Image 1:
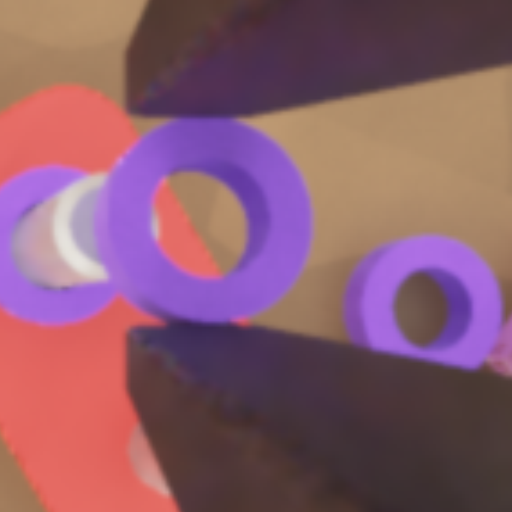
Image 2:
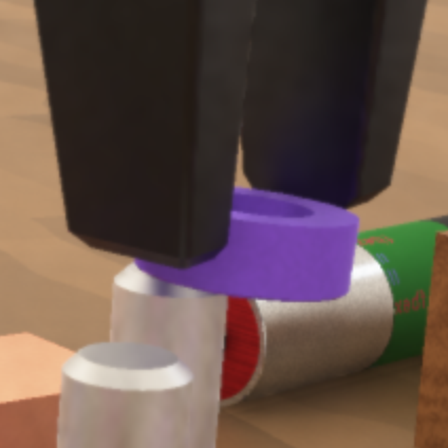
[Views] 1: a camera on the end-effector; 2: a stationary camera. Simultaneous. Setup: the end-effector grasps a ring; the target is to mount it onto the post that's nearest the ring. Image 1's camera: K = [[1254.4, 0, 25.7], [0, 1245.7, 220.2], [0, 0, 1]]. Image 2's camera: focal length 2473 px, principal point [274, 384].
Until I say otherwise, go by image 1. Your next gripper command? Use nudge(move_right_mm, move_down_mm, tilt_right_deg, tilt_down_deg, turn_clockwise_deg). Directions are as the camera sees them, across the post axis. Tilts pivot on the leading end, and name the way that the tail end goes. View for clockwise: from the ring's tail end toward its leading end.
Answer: nudge(-8.3, -0.3, 0, 5, 0)
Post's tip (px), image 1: [109, 225]
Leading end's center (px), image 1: [191, 228]
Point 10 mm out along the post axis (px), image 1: [130, 217]
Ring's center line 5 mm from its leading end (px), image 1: [205, 220]
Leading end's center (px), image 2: [241, 278]
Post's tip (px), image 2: [172, 269]
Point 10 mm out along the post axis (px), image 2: [180, 167]
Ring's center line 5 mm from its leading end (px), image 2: [248, 225]
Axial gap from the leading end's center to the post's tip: 1 mm
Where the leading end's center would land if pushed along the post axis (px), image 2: [240, 288]
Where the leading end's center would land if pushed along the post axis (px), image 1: [188, 229]
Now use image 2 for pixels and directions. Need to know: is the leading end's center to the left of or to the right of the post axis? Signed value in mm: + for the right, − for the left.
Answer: 7
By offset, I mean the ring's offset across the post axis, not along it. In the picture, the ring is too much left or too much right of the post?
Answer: Too much right
